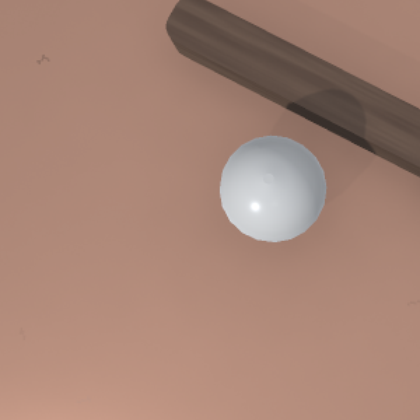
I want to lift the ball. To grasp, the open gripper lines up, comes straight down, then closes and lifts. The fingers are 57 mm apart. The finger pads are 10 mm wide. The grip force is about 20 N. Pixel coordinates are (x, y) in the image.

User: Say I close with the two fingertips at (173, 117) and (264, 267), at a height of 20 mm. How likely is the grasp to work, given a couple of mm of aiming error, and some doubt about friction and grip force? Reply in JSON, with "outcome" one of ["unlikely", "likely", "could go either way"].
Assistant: {"outcome": "unlikely"}
